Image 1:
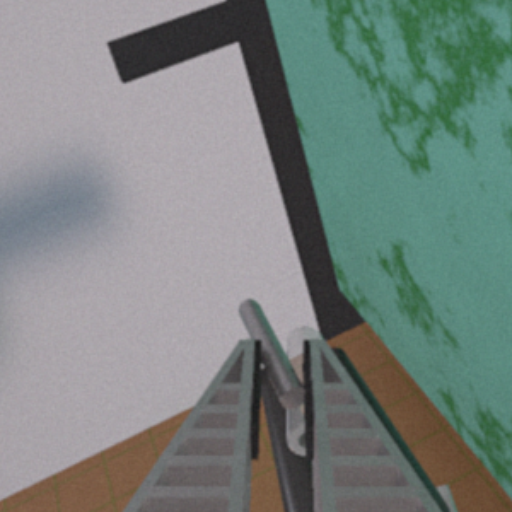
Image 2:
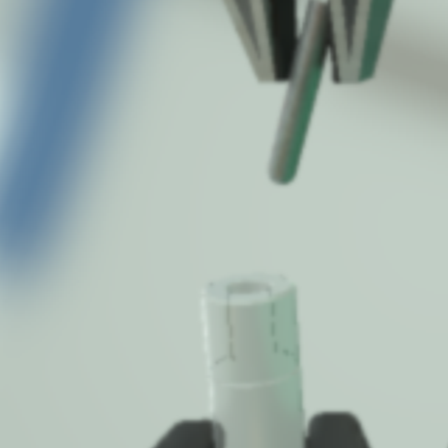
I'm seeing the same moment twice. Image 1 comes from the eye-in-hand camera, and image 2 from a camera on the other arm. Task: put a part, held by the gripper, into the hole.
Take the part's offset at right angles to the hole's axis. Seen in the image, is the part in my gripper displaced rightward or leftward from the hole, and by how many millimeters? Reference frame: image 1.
Leftward, 13.1 mm
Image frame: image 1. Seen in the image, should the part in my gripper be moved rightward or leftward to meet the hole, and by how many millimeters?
Rightward, 13.1 mm
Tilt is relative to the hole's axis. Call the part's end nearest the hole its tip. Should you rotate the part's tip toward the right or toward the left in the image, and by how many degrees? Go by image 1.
Toward the right, 19°
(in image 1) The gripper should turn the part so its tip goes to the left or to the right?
So the tip goes to the right.
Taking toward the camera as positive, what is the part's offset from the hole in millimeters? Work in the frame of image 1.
37.2 mm
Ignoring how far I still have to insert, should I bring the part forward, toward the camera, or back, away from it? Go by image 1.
I should bring it back.
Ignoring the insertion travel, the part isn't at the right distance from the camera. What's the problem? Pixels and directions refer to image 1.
It's too close to the camera.
